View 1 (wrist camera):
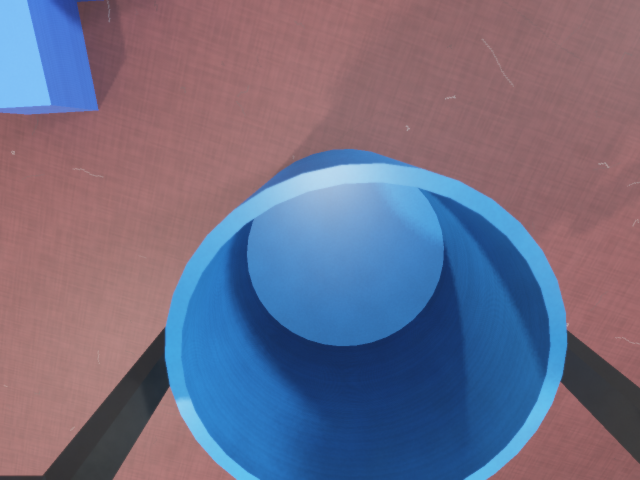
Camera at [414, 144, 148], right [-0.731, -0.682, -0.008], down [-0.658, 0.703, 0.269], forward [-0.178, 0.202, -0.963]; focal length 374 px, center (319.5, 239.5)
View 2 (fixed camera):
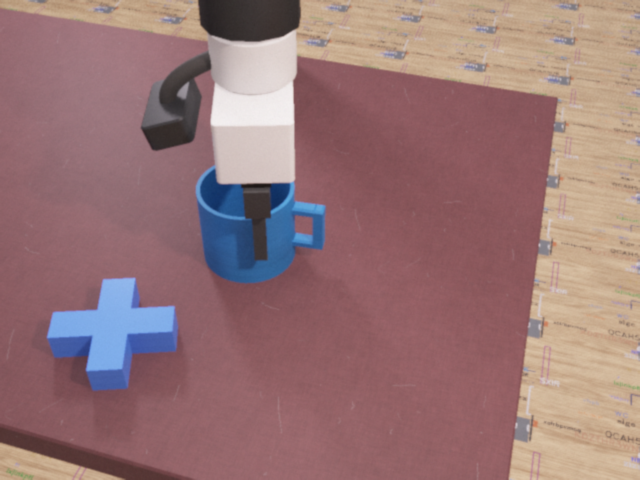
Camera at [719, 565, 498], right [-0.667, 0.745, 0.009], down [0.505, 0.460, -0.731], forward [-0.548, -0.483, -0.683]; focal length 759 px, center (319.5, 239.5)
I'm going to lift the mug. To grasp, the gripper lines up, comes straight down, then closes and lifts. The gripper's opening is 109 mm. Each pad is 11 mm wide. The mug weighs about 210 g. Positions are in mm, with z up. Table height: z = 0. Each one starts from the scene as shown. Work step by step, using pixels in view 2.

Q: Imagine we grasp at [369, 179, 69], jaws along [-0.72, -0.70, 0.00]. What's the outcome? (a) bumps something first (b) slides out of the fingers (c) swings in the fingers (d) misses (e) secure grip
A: Open fingertips: [255, 157] and [253, 236]
Their height above the table: 69 mm
Way in: clear.
The fingers overlap it by 8 mm from their tips.
Width at the pads: 85 mm
Once gripped, the pads press on it head-on.
Weight: about 210 g
Center of mass: [254, 226], 7 mm horizontally from the middle of where it's gripped
The pads can hold that.
Answer: e

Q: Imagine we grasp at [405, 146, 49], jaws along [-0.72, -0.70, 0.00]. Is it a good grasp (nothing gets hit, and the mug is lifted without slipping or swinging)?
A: Open fingertips: [204, 176] and [196, 256]
Their height above the table: 49 mm
Way in: clear.
The fingers overlap it by 28 mm from their tips.
They meet a corner or a slope.
That's too steep for friction to hold.
Answer: No.

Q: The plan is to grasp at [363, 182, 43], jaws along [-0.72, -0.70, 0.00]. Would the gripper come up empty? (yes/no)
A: Open fingertips: [263, 177] and [261, 256]
Their height above the table: 43 mm
Way in: clear.
The fingers overlap it by 34 mm from their tips.
Width at the pads: 83 mm
Once gripped, the pads press on it about 10° from head-on.
Weight: about 210 g
Center of mass: [254, 226], 8 mm horizontally from the middle of where it's gripped
The pads can hold that.
Answer: no

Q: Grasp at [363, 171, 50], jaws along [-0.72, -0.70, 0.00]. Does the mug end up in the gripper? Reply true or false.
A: Open fingertips: [255, 166] and [252, 244]
Their height above the table: 50 mm
Way in: clear.
The fingers overlap it by 27 mm from their tips.
Width at the pads: 85 mm
Once gripped, the pads press on it head-on.
Weight: about 210 g
Center of mass: [254, 226], 2 mm horizontally from the middle of where it's gripped
The pads can hold that.
Answer: true

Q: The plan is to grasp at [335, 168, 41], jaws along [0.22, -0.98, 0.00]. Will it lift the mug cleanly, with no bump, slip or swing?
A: Open fingertips: [225, 176] and [324, 213]
Their height above the table: 41 mm
Way in: clear.
The fingers overlap it by 35 mm from their tips.
They only catch its edge, so the first finger pushes it aside.
Answer: No.
